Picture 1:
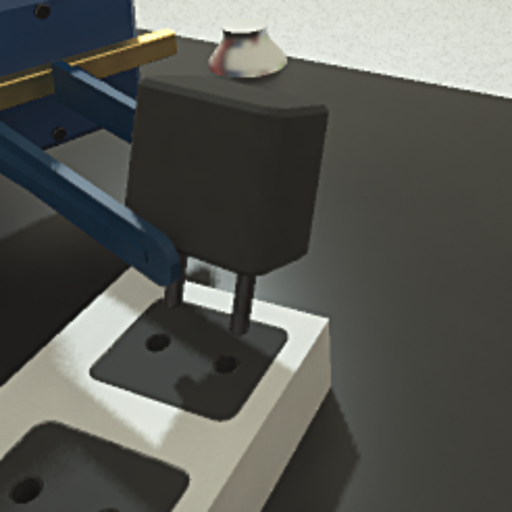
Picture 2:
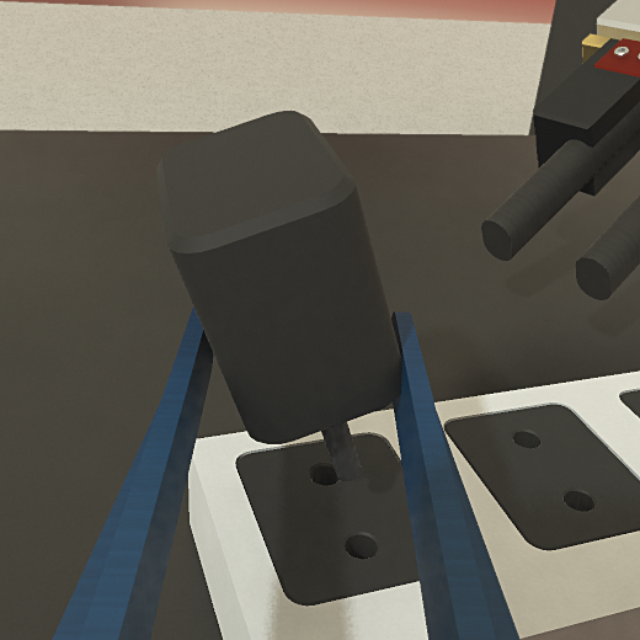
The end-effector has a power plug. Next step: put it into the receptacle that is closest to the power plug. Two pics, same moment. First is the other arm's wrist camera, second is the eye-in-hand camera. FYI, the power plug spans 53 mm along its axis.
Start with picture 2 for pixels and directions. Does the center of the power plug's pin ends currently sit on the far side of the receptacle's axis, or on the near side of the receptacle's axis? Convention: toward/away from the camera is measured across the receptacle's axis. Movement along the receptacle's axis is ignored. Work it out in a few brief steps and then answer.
Picture 2: lower end at [337, 439], receptacle at [342, 507]
Picture 1: lower end at [204, 317], receptacle at [191, 352]
Let g be the gap along the axis, d the offset away from picture 2's camera, and s the offset to the right in picture 2
s ≈ -2.2 mm
In picture 2 it looks 11.6 mm out along the axis: 0.74 g + 0.68 d + 0.01 s = 11.6
In picture 1 it looks 6.9 mm out along the axis: 0.75 g - 0.58 d - 0.31 s = 6.9
Solving: g = 11.7 mm, d = 4.4 mm
Answer: far side
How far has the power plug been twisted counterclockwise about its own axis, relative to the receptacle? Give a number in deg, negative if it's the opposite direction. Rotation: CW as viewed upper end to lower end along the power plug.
-6
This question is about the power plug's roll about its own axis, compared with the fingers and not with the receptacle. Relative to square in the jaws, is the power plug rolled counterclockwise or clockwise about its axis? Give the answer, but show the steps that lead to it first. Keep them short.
Across its lower end, its midline runs from [325, 443] to [348, 435]
Square in the fingers, that would run from [325, 441] to [348, 437]
So it's rolled about 13° counterclockwise
Answer: counterclockwise
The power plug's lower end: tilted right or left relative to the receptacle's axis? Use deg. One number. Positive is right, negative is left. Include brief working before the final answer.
Lower end at [337, 439]
50 mm back along its center line: [249, 183]
If it were straight, that would be at [363, 165]
The difference has a component of 111.3 px left
At about 6.99 px/mm, that's 111.3 / 6.99 = 15.9 mm
Its upper end leans asin(15.9 / 50) = 19° that way, so its lower end points right
Answer: 19
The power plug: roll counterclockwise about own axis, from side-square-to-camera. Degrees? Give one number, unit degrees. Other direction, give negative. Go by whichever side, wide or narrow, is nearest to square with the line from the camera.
1
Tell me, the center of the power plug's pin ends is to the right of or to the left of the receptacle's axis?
left
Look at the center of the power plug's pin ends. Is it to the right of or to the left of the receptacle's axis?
left
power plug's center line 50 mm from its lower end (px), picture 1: [233, 102]
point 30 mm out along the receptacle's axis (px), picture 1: [176, 246]
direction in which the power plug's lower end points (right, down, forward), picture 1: [-0.15, 0.98, 0.15]
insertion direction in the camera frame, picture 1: [0.03, 0.91, 0.42]
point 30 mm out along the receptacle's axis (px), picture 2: [357, 368]
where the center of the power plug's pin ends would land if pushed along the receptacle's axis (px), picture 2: [332, 489]
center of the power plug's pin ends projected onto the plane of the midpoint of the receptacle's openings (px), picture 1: [209, 357]
